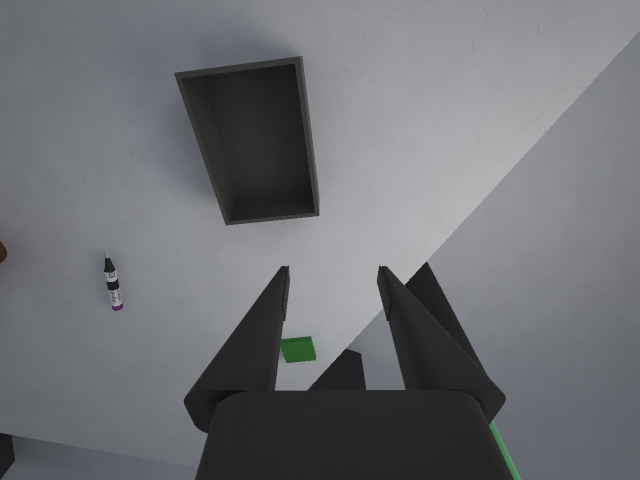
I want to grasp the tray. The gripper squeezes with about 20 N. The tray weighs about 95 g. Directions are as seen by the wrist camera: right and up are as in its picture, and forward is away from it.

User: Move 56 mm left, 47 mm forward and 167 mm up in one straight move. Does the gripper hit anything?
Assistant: Yes.
